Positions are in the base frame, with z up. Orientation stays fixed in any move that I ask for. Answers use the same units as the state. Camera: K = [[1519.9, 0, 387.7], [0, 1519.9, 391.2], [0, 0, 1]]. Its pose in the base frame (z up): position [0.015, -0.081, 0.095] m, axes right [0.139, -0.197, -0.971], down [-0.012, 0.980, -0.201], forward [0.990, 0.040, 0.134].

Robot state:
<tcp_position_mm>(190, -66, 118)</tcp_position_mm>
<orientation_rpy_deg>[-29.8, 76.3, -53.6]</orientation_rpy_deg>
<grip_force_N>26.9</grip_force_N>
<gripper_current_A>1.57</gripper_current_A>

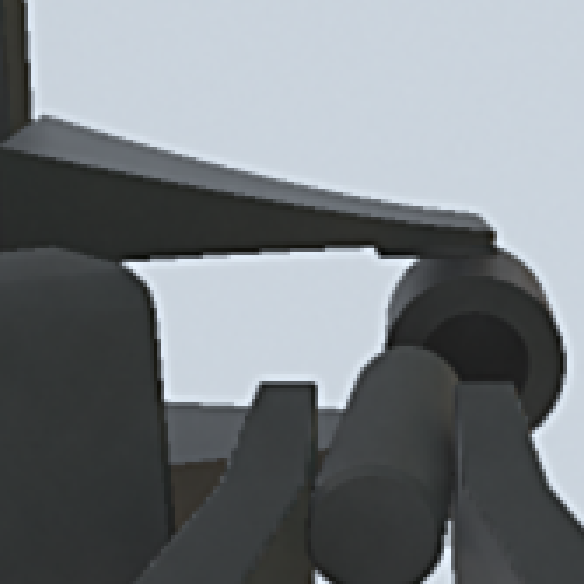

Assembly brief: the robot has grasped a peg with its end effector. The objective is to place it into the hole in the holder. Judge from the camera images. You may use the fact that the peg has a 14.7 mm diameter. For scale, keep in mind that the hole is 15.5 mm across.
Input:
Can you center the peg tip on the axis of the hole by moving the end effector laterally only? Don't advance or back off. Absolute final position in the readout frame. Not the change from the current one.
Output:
(191, -69, 109)
